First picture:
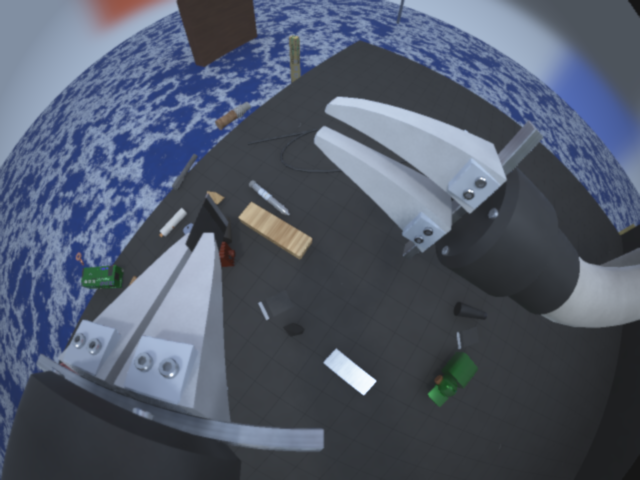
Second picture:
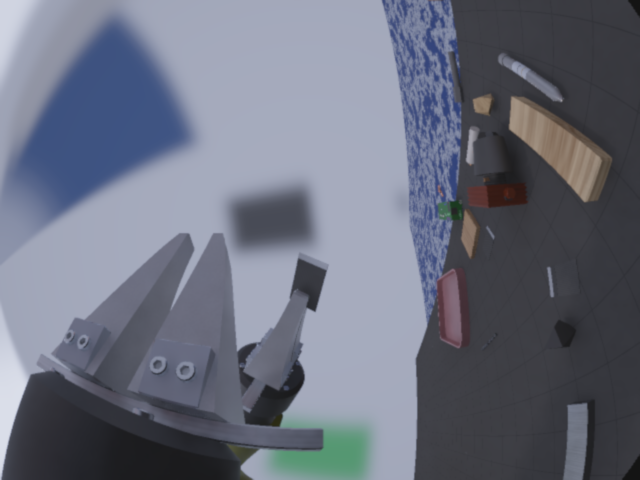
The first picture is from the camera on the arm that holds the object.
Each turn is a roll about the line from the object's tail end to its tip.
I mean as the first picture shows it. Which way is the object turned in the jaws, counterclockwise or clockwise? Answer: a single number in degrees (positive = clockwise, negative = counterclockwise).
-17

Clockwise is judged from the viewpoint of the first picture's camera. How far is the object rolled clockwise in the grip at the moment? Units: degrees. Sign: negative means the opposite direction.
-17

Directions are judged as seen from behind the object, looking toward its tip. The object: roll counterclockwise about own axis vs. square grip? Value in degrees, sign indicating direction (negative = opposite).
+17
